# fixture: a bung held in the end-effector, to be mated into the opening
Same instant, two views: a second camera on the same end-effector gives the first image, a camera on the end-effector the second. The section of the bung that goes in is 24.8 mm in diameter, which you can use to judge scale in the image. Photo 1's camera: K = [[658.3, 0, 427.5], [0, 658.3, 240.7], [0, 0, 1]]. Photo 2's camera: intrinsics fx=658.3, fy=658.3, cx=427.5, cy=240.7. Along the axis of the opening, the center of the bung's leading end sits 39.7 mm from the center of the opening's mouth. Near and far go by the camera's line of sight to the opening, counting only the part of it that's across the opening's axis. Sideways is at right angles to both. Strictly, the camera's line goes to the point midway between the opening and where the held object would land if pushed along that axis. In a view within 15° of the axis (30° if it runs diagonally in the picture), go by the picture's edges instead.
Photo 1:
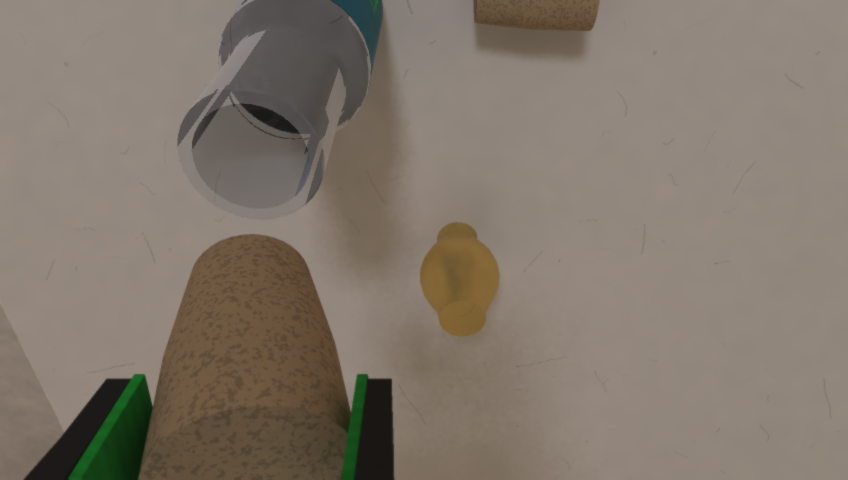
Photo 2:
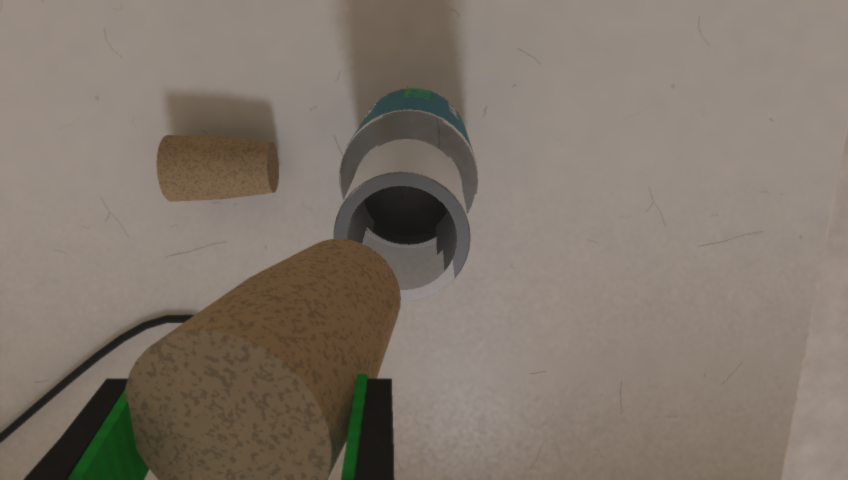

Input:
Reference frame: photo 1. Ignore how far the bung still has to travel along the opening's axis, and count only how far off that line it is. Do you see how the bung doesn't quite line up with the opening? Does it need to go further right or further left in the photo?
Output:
It needs to go further left.
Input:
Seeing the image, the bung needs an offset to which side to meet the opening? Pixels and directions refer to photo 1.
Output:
The left
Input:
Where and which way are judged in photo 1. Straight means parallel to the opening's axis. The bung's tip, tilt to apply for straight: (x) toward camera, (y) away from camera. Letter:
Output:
x
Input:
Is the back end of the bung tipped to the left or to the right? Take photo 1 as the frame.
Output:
right
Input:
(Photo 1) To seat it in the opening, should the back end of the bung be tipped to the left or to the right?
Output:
left
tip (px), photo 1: (251, 283)
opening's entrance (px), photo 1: (251, 158)
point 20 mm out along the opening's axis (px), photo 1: (228, 206)
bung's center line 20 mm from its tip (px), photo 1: (252, 363)
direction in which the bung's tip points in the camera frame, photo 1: [-0.23, -0.54, 0.81]
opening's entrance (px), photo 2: (401, 239)
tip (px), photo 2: (345, 293)
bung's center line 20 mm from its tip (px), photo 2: (298, 347)
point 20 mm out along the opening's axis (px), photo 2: (398, 271)
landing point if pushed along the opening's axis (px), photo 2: (365, 224)
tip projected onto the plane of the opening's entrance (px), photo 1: (291, 173)
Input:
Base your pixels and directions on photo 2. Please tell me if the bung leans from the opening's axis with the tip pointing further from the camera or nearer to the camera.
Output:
nearer
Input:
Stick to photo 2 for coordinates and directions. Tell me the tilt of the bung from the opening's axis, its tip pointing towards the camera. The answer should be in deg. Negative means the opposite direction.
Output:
+3.2
